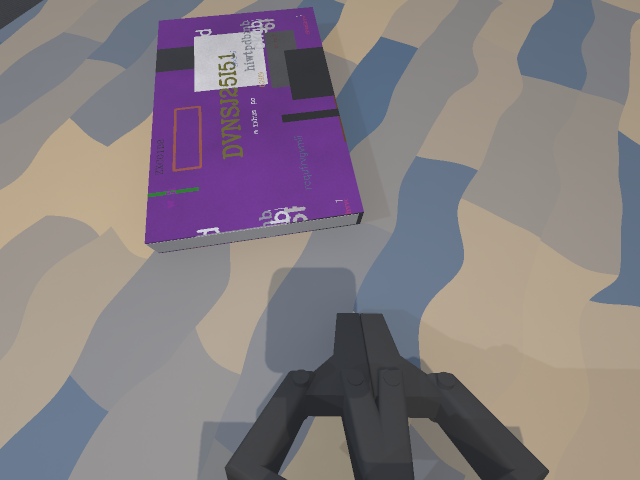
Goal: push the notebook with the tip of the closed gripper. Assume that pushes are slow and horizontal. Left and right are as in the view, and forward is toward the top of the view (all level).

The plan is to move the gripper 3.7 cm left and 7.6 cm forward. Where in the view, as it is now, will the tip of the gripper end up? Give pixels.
[273, 157]

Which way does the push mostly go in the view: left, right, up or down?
up

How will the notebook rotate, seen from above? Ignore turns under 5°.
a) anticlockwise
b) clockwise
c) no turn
c

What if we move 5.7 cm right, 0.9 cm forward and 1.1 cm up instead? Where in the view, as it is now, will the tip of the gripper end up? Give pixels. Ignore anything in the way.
[520, 293]

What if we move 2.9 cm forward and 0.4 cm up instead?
[356, 246]
